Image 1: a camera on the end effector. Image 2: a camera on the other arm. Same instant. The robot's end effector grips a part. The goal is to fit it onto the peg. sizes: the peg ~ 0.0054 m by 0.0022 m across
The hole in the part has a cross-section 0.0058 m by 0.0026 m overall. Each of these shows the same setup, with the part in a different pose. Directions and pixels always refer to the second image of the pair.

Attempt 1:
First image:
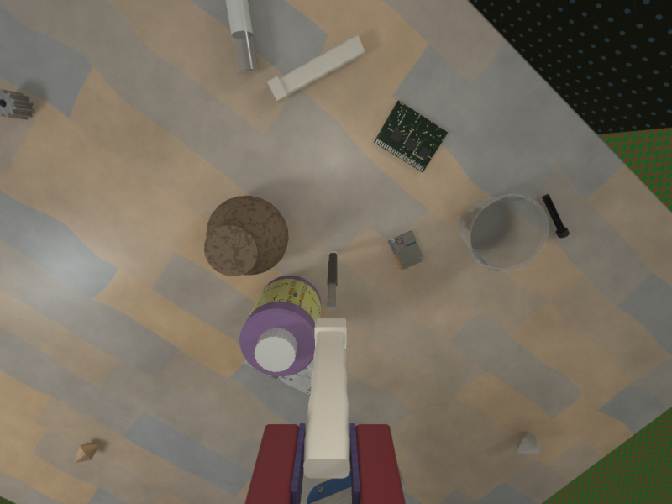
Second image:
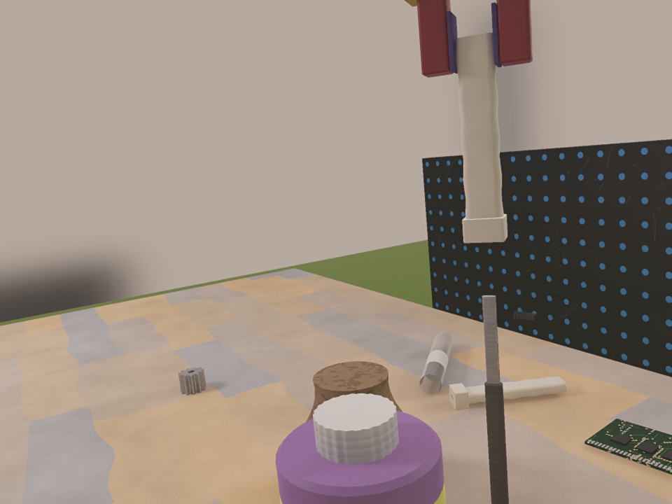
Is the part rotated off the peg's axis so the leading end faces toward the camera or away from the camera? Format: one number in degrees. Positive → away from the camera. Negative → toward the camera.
0

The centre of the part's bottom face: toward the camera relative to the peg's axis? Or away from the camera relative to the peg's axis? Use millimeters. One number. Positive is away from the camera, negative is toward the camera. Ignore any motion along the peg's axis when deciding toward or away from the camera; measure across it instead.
0

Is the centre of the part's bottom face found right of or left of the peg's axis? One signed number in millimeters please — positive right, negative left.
0

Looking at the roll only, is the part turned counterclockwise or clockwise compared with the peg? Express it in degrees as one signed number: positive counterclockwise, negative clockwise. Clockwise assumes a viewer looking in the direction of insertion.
0

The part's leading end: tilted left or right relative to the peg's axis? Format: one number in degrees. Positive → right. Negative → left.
0

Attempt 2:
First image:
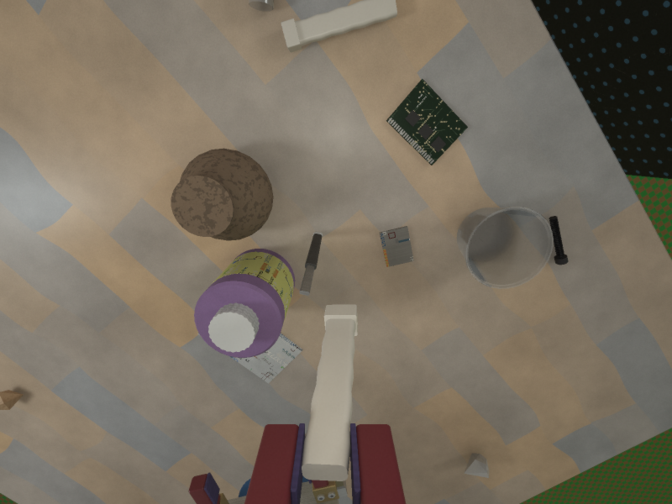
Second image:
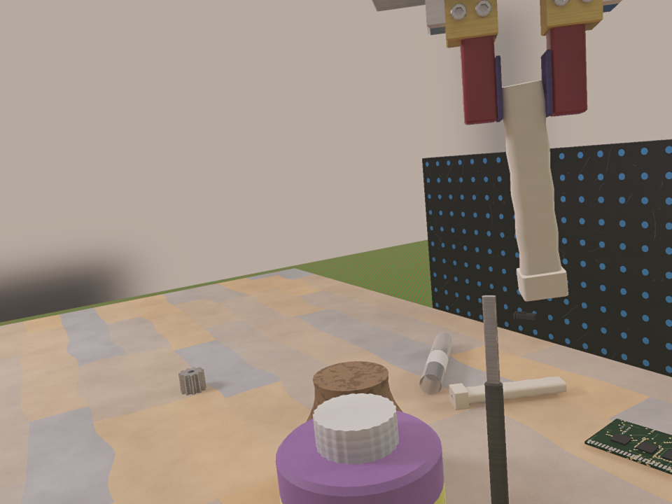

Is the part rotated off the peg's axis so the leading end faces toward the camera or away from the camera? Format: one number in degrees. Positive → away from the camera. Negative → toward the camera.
+6

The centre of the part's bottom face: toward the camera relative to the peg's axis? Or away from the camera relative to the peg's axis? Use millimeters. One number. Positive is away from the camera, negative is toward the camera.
-9

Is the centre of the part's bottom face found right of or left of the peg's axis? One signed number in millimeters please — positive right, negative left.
+20

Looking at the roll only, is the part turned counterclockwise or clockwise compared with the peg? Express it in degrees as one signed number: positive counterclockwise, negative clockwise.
+15

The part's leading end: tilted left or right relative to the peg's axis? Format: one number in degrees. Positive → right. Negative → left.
+4

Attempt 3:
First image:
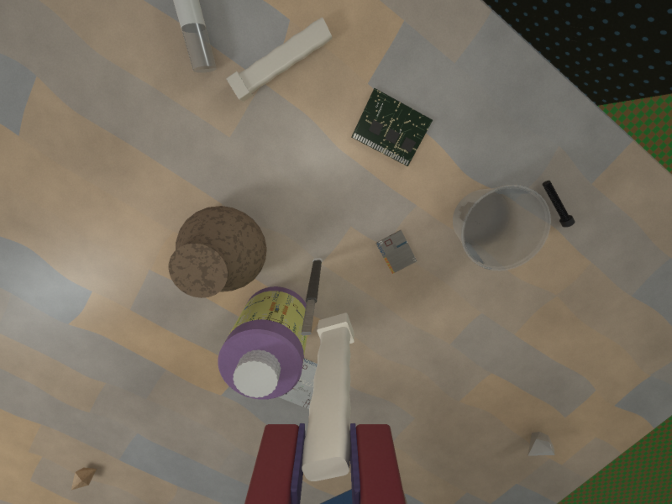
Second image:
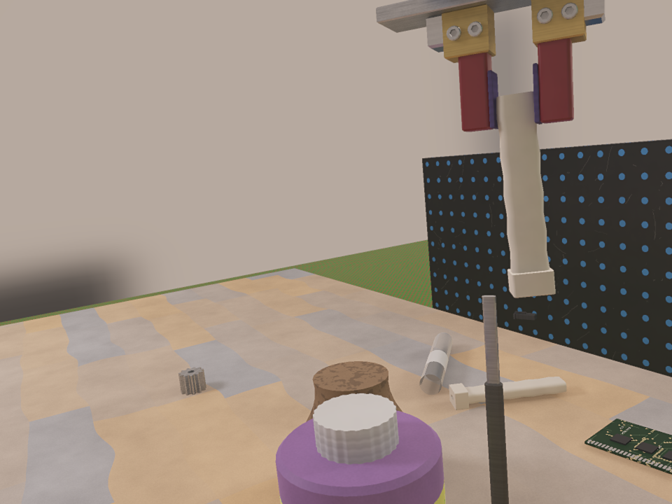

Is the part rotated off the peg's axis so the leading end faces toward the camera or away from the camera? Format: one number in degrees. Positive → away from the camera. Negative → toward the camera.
-1

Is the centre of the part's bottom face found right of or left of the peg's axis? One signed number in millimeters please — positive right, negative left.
+16

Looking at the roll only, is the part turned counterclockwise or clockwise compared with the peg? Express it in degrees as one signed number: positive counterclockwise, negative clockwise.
+15

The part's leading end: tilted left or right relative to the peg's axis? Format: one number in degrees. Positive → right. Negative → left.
+2

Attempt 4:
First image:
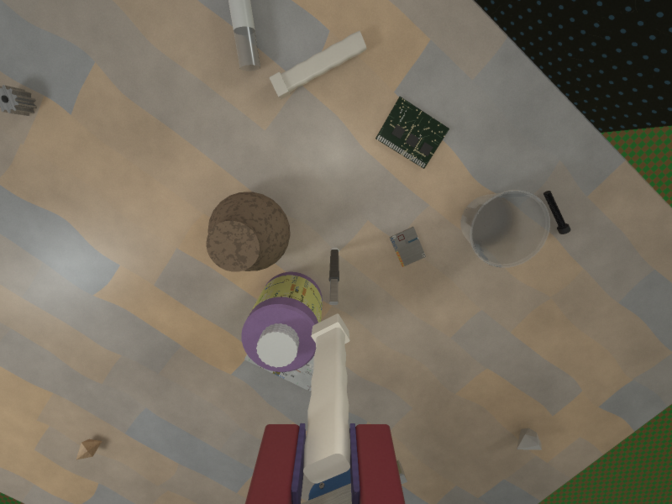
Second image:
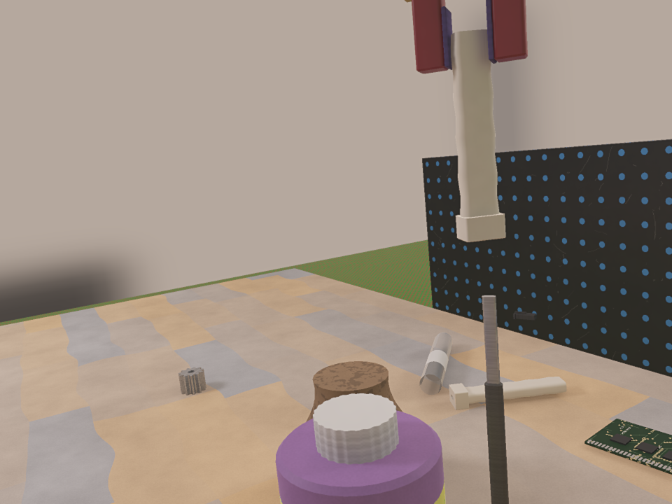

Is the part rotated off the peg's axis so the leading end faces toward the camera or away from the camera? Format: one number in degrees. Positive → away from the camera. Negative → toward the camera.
0

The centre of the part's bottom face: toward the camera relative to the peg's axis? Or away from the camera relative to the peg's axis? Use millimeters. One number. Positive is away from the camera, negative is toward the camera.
-3

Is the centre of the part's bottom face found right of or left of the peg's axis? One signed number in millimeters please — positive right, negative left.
-2

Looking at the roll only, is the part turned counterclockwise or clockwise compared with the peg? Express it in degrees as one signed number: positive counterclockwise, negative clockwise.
+29

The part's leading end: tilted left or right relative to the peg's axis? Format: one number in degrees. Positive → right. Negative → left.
0
